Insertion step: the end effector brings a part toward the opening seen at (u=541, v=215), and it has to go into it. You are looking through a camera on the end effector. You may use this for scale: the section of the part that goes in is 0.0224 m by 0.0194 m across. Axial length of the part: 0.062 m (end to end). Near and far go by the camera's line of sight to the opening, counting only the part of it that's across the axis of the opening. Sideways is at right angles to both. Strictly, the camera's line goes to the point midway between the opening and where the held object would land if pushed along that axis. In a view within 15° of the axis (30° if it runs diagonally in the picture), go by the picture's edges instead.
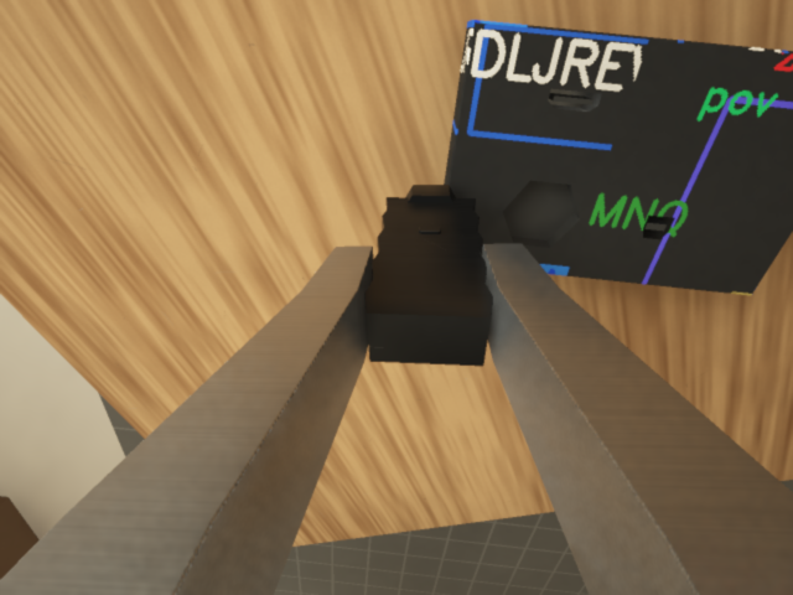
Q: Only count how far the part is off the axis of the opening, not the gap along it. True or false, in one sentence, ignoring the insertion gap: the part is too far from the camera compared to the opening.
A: False, it is not too far from the camera.
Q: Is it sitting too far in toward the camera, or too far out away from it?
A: Too far in toward the camera
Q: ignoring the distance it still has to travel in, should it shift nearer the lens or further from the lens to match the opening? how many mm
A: further from the lens, 15.0 mm
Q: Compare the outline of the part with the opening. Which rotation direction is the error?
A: Counterclockwise
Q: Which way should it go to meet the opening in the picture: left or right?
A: Right
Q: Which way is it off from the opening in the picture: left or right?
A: Left
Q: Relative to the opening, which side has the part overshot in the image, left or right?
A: Left
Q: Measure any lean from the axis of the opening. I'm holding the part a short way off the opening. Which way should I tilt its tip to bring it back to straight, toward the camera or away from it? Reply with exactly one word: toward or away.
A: away
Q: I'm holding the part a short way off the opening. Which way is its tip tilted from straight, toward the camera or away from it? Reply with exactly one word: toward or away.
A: toward
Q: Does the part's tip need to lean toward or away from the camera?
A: It needs to lean away from the camera.
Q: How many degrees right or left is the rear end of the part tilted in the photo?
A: 2° left.
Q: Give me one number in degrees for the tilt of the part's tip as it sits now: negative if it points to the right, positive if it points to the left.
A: -2°
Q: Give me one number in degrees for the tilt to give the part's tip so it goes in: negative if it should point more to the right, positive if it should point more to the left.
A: +2°
